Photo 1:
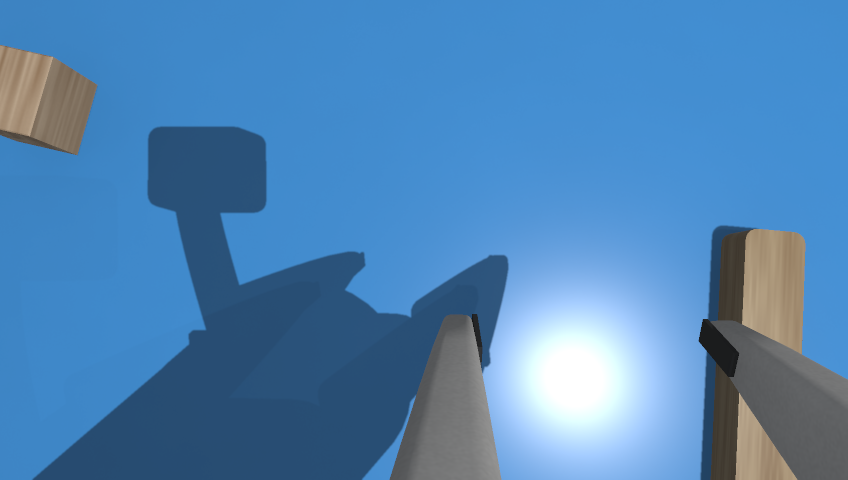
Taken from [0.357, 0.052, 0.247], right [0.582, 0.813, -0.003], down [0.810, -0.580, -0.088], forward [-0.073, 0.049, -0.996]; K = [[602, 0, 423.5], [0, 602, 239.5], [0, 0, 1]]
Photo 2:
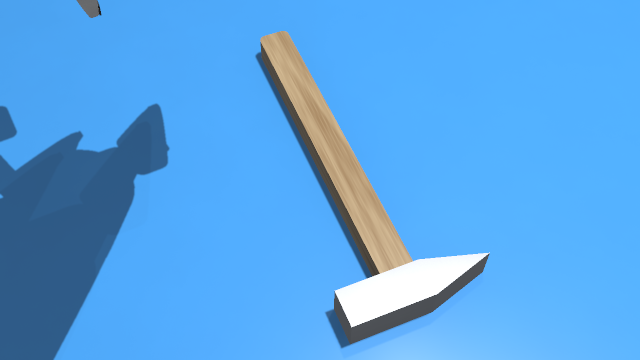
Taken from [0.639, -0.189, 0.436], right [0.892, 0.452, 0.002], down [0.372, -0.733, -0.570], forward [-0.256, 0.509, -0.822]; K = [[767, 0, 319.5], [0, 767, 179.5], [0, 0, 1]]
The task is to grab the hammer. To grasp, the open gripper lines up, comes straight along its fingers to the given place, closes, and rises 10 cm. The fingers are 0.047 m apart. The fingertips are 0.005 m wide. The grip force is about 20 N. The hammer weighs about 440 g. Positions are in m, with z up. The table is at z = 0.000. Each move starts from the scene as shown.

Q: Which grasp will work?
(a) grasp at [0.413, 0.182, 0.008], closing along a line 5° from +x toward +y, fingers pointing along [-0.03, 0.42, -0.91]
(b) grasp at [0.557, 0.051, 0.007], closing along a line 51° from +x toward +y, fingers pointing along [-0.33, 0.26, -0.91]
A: (b)

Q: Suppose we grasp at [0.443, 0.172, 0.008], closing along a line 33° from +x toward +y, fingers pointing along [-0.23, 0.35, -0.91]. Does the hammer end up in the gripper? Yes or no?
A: No

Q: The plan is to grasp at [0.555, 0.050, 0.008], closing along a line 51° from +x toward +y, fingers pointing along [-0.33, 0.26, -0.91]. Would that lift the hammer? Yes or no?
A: Yes
